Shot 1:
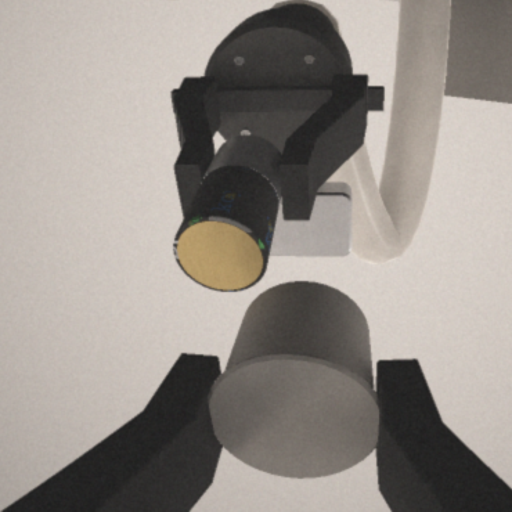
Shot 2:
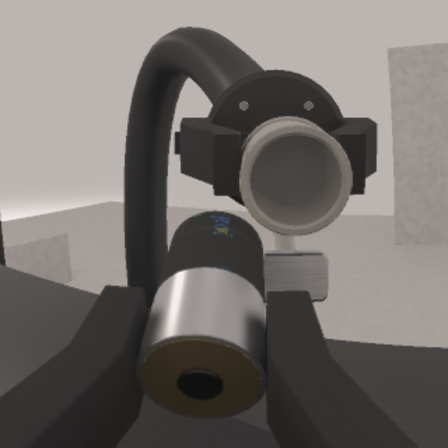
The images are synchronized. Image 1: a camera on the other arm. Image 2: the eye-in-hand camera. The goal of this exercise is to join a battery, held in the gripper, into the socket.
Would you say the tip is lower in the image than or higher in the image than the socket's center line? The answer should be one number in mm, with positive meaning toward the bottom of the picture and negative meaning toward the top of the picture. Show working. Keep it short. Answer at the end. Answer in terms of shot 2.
Tip at (216, 250), socket at (296, 181)
Gap along the axis ≈ 8.0 mm
Pushed straight in, it lands at (218, 242)
Its miss has a component of 61.0 px toward the bottom of the picture
Scale that way ≈ 3.29 px/mm
Offset = 61.0 / 3.29 = 18.5 mm
Answer: 18.5

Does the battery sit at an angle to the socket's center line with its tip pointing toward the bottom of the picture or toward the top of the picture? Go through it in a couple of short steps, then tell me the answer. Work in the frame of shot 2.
Tip at (216, 250)
50 mm back along its center line: (200, 381)
If it were straight, that would be at (198, 331)
The difference has a component of 55.0 px toward the bottom of the picture
At about 4.38 px/mm, that's 55.0 / 4.38 = 12.6 mm
Its tail end leans asin(12.6 / 50) = 15° that way, so its tip points toward the top of the picture
Answer: up

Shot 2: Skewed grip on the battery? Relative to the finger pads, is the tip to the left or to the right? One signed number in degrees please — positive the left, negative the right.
0
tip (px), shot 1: (219, 257)
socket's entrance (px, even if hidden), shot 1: (305, 336)
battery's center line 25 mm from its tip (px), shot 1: (236, 206)
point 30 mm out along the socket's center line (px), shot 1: (312, 283)
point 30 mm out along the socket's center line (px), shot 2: (309, 202)
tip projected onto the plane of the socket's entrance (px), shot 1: (211, 270)

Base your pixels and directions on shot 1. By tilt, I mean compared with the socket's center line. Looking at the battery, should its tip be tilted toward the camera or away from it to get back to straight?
toward
